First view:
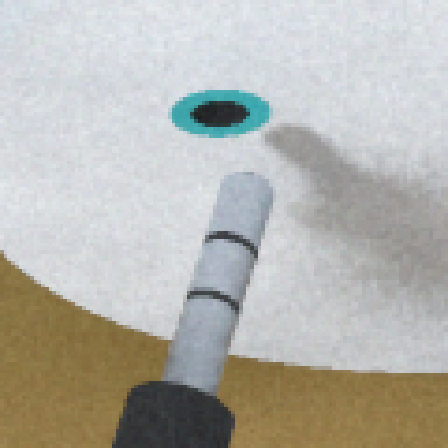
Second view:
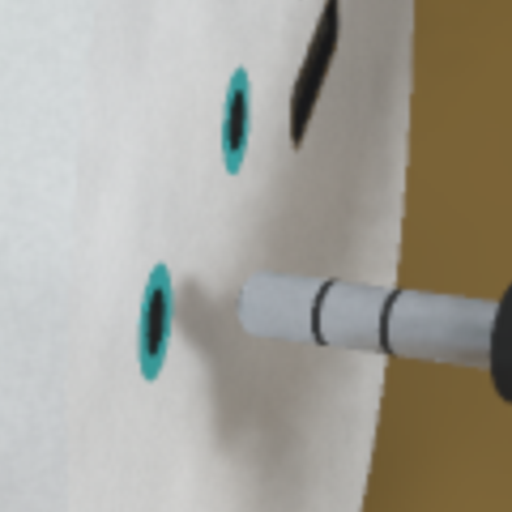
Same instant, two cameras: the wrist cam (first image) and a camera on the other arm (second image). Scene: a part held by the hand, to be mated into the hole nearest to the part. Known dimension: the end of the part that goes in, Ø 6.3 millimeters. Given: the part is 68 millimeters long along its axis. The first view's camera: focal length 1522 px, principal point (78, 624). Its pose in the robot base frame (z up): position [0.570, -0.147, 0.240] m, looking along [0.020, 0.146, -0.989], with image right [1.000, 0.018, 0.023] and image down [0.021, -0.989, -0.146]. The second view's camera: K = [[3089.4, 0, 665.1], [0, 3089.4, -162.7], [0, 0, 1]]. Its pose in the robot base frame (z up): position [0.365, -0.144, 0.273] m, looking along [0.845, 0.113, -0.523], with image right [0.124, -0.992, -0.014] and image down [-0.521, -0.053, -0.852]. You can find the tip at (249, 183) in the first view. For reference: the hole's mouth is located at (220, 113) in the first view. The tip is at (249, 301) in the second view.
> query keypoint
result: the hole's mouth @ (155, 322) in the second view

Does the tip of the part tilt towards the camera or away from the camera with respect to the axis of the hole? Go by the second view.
Away

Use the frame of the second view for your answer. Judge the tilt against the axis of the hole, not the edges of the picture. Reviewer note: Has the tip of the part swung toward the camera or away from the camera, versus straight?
The tip has swung 18° away from the camera.
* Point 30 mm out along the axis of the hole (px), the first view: (219, 363)
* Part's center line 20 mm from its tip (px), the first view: (205, 332)
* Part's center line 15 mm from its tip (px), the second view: (381, 320)
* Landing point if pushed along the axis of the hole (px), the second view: (163, 295)
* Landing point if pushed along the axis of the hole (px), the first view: (250, 112)
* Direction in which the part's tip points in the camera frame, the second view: [-0.91, -0.05, 0.42]
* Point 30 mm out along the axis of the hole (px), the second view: (457, 344)

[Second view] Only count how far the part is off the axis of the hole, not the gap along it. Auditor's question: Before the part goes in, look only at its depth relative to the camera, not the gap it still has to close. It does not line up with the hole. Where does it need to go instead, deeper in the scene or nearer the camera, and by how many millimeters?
Nearer the camera, 2 mm

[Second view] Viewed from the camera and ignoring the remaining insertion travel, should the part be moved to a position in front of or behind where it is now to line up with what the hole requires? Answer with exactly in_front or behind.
in_front

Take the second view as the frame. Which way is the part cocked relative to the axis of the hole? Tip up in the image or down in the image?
Up

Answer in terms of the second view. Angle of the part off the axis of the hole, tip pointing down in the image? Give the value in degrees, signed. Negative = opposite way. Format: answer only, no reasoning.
-3
